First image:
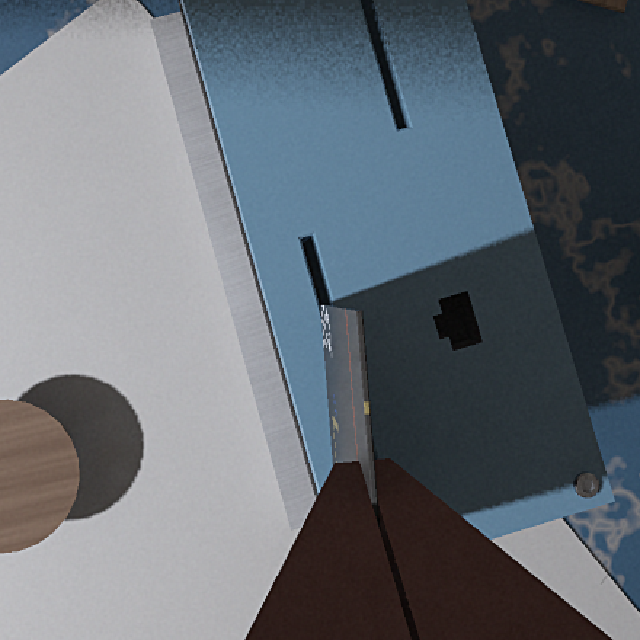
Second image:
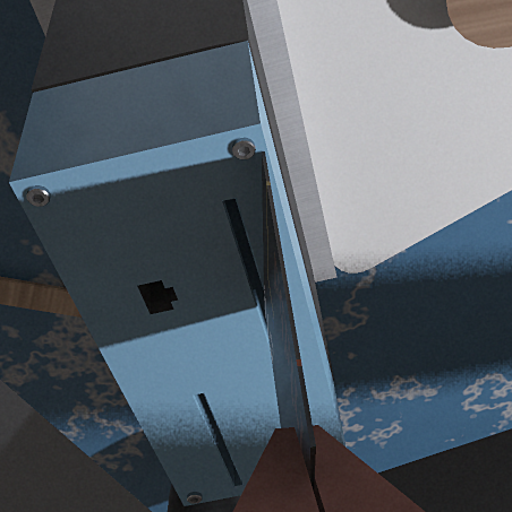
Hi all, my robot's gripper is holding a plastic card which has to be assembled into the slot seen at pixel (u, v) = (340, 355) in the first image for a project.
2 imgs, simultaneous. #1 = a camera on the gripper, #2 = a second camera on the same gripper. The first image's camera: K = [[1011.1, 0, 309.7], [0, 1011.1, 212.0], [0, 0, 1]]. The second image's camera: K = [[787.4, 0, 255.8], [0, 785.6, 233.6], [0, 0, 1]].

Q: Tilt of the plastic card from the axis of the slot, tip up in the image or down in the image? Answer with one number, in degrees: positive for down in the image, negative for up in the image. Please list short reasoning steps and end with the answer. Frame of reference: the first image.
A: Tip at [331, 425]
50 mm back along its center line: [351, 462]
If it were straight, that would be at [354, 461]
The difference has a component of 0.5 px down in the image
At about 5.82 px/mm, that's 0.5 / 5.82 = 0.1 mm
Its back end leans asin(0.1 / 50) = 0° that way
Answer: 0
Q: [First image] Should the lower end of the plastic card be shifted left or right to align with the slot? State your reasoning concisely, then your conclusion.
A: Tip at [331, 425], slot at [340, 355]
Gap along the axis ≈ 0.2 mm
Pushed straight in, it lands at [331, 425]
Its miss has a component of 9.2 px left
Scale that way ≈ 4.43 px/mm
Offset = 9.2 / 4.43 = 2.1 mm
Answer: right
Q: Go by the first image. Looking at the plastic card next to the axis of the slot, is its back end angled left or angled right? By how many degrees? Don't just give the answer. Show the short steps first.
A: Tip at [331, 425]
50 mm back along its center line: [351, 462]
If it were straight, that would be at [354, 461]
The difference has a component of 2.6 px left
At about 5.7 px/mm, that's 2.6 / 5.7 = 0.5 mm
Its back end leans asin(0.5 / 50) = 1° that way, so its tip points right
Answer: left, 1°
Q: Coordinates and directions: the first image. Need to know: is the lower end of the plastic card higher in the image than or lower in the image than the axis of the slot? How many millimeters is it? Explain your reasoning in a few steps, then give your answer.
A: Tip at [331, 425], slot at [340, 355]
Gap along the axis ≈ 0.2 mm
Pushed straight in, it lands at [331, 425]
Its miss has a component of 69.8 px down in the image
Scale that way ≈ 4.5 px/mm
Offset = 69.8 / 4.5 = 15.5 mm
Answer: lower, 15.5 mm
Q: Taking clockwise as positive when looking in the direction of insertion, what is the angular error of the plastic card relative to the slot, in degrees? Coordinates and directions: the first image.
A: 11°
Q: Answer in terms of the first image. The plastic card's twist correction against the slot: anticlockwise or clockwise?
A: The twist correction is anticlockwise.
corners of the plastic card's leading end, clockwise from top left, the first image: [320, 311], [324, 310], [342, 541], [338, 542]
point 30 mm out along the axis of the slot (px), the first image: [354, 364]
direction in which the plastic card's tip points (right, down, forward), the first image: [-0.05, 0.08, 1.00]
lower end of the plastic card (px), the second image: [264, 234]
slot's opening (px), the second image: [253, 276]
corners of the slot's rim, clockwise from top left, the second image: [224, 201], [235, 199], [278, 339], [269, 341]
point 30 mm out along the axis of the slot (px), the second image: [262, 358]
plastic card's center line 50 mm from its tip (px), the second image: [286, 380]
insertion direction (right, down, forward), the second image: [-0.08, -0.64, 0.76]
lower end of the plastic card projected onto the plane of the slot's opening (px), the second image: [264, 234]
